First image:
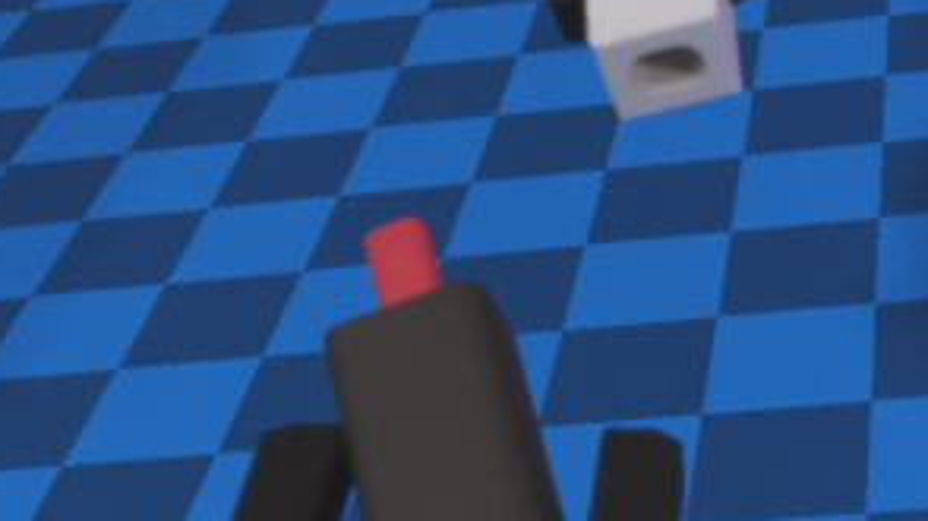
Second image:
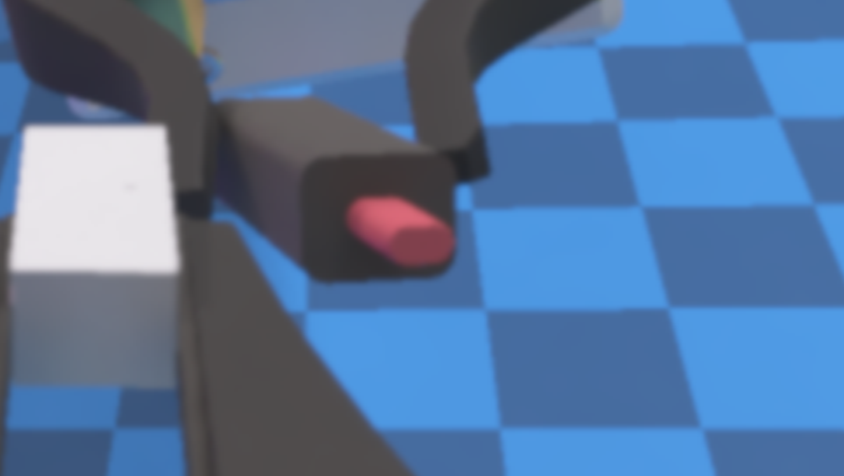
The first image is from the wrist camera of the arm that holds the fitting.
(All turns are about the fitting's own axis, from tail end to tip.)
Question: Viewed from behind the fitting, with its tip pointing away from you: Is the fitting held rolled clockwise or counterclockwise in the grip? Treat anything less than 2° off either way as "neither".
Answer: Counterclockwise
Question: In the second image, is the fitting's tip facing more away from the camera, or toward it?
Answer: Toward
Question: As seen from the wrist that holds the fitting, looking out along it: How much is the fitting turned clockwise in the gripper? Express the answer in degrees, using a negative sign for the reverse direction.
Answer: -10.2
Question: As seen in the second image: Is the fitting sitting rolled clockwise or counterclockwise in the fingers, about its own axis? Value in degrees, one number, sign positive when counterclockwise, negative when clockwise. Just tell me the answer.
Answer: -10.2
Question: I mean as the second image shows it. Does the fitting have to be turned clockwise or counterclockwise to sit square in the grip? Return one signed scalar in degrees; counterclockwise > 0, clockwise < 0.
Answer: +10.2
